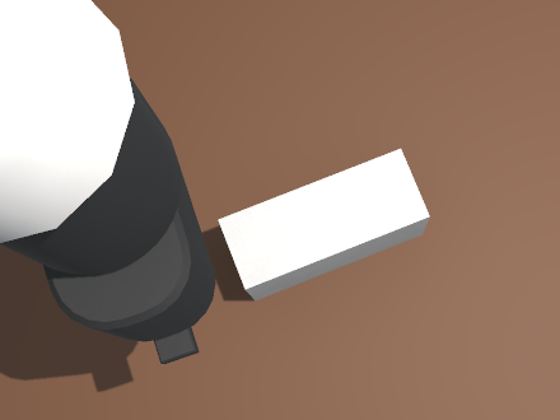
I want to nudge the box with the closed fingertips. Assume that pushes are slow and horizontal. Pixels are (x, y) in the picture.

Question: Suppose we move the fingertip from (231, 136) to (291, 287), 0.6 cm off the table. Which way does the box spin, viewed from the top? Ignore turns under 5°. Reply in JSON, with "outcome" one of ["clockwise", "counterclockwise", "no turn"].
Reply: {"outcome": "counterclockwise"}
